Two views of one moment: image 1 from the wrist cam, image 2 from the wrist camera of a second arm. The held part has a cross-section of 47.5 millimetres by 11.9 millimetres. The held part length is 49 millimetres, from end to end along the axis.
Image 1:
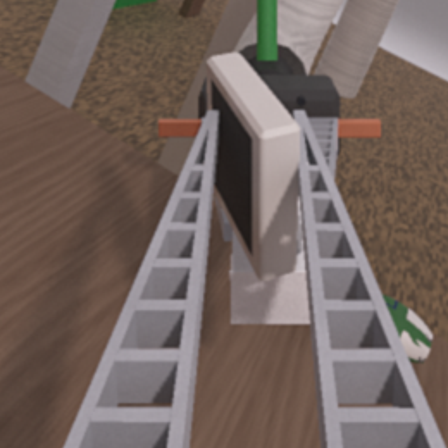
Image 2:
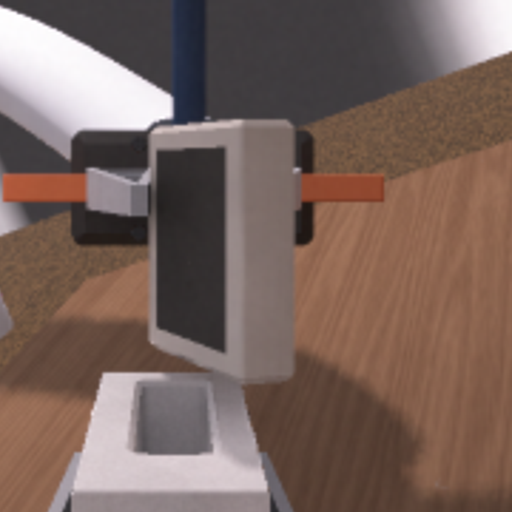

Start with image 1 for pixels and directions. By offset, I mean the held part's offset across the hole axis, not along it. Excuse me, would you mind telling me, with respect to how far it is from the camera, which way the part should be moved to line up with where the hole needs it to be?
Farther from the camera
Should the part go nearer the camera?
No
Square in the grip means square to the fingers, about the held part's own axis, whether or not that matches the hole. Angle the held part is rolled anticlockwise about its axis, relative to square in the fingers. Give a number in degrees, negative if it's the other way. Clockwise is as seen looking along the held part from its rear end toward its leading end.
22
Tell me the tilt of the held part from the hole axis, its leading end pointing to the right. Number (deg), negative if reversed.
0
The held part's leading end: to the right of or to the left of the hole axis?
Left
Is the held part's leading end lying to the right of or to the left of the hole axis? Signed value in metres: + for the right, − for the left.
-0.0085
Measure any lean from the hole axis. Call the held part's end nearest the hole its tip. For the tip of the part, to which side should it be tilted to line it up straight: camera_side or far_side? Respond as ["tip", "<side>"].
["tip", "camera_side"]
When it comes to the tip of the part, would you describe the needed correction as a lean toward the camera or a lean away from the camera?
Toward
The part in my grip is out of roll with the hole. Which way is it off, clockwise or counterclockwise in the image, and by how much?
Counterclockwise, by 22°.
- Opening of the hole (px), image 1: (275, 202)
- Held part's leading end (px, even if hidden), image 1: (249, 225)
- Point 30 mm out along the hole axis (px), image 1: (276, 124)
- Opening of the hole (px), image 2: (173, 412)
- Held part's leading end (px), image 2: (216, 363)
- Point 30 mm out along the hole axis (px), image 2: (173, 252)
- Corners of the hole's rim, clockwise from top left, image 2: (141, 380), (205, 380), (214, 452), (132, 452)
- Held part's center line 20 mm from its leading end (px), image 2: (216, 264)
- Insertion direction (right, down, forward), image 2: [0.00, 1.00, 0.05]
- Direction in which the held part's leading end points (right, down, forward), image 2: [0.00, 1.00, 0.00]
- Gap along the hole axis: 0.0052 m
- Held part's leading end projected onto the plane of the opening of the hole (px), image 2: (216, 388)
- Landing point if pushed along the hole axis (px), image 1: (249, 239)
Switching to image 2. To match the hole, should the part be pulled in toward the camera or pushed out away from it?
Pulled in
